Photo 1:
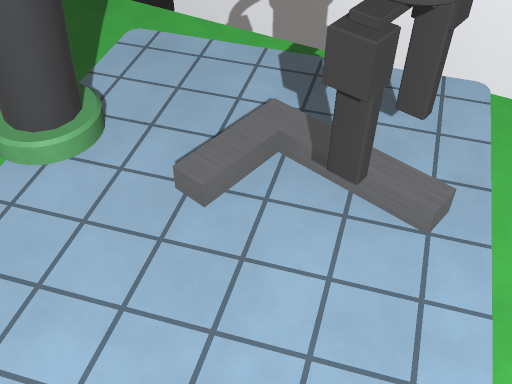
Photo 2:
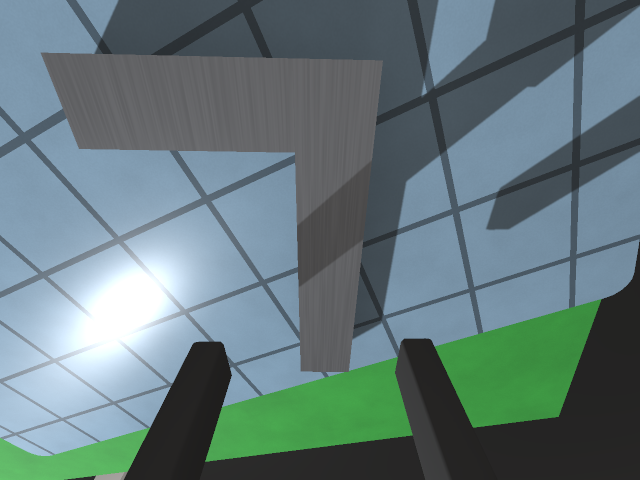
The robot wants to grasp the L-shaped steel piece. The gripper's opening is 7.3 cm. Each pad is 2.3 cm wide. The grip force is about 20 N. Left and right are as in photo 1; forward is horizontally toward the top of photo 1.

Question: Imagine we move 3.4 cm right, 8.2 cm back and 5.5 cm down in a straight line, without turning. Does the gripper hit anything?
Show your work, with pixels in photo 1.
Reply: Path of the gripper's tip: (381, 141) to (442, 292)
Height above the table: 4.9 cm to -0.6 cm
After 5.4 cm, a finger hits the L-shaped steel piece at (429, 175).
Answer: Yes
